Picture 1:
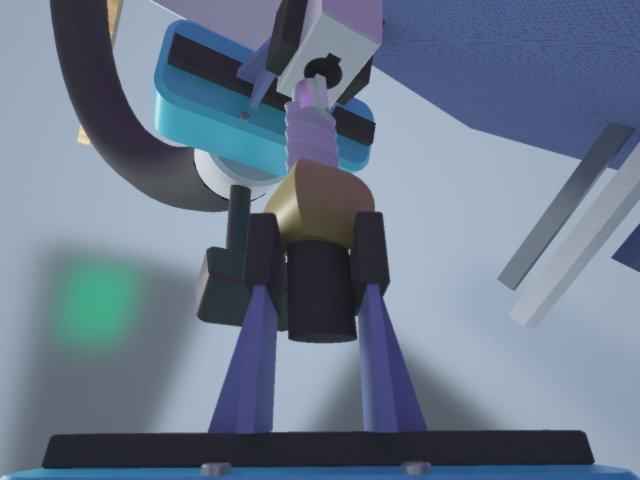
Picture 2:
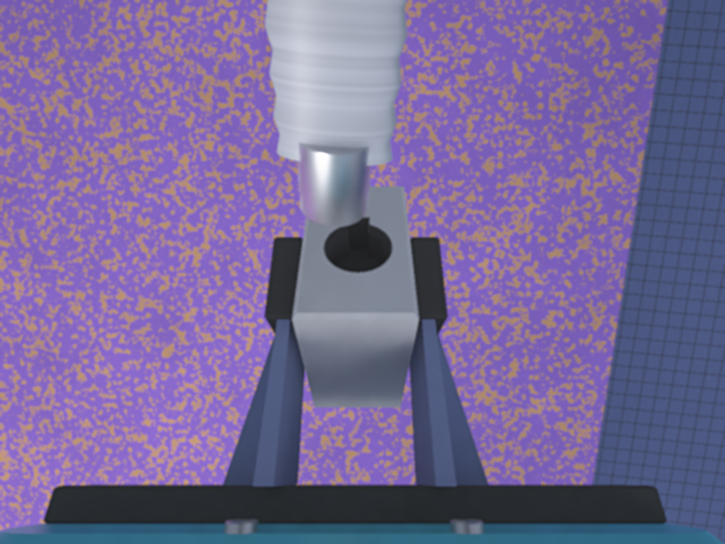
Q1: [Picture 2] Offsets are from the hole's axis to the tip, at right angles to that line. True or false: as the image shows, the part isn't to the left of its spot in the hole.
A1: False
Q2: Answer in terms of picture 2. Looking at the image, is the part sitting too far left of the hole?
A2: Yes
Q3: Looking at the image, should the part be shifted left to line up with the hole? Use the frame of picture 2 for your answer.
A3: No
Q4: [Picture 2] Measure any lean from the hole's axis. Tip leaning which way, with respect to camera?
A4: Toward the camera.
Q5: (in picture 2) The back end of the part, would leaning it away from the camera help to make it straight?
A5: No
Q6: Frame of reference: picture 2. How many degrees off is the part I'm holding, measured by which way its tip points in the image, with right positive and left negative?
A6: -4°
